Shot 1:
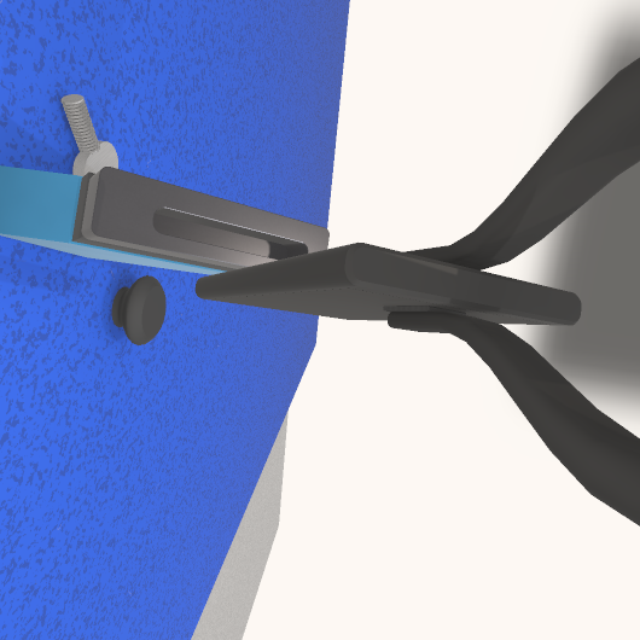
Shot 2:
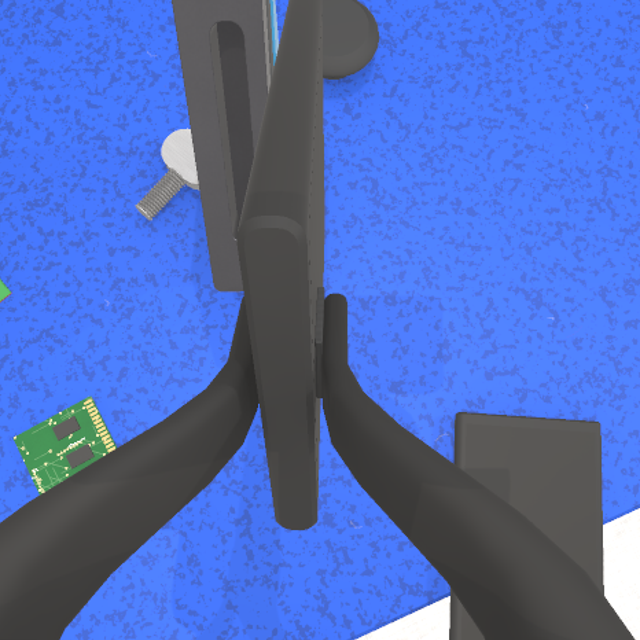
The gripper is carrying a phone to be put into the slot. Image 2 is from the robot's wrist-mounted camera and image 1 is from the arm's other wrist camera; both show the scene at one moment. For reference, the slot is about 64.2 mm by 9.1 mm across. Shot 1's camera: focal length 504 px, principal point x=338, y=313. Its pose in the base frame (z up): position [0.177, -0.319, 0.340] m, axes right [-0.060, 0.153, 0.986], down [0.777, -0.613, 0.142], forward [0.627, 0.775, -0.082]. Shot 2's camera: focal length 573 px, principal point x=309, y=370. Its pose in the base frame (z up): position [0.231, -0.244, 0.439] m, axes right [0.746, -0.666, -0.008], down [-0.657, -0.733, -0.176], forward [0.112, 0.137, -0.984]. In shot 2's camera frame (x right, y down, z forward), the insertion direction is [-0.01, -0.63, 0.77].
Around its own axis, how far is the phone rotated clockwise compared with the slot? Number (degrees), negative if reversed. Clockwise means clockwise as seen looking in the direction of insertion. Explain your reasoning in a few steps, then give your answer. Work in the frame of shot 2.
Across its tip, its midline runs from x=298, y=128 to x=320, y=128
Matched to the slot, that would run from x=298, y=128 to x=320, y=128
So it's rolled about 0°
Answer: 0
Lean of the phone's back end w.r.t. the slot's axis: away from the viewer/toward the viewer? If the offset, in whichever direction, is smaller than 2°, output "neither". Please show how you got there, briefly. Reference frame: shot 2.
If it were straight, the phone would be seen about 16° from end-on
It's seen about 23° from end-on
Its back end leans 23 - 16 = 7° away from the viewer, so its tip points toward the viewer
Answer: Away
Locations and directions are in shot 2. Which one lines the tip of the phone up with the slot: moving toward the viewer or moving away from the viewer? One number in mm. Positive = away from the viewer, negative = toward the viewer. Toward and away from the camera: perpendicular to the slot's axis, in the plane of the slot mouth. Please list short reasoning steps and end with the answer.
Shot 2: tip at x=309, y=128, slot at x=237, y=145
Shot 1: tip at x=280, y=300, slot at x=238, y=238
Let g be the gap along the axis, d the offset away from shot 2's camera, and s the offset to the right in shot 2
s ≈ 19.2 mm
In shot 2 it looks -9.5 mm out along the axis: 0.32 g + 0.93 d - 0.15 s = -9.5
In shot 1 it looks 11.6 mm out along the axis: 0.42 g - 0.79 d - 0.45 s = 11.6
Solving: g = 21.1 mm, d = -14.4 mm
Answer: 14.4
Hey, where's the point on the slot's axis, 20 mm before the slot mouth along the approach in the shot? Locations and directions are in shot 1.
x=261, y=235
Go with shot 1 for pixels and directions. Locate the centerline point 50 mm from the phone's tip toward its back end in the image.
x=353, y=296
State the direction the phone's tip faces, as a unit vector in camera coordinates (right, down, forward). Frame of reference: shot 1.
[-0.50, 0.00, 0.86]
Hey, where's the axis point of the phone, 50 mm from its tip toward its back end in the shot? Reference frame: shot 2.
x=301, y=233
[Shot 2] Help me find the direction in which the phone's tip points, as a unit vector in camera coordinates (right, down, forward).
[0.03, -0.71, 0.70]
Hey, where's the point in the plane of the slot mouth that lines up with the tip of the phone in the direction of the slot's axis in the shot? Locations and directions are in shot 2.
x=308, y=105
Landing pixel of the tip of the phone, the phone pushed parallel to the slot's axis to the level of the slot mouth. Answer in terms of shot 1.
x=254, y=297
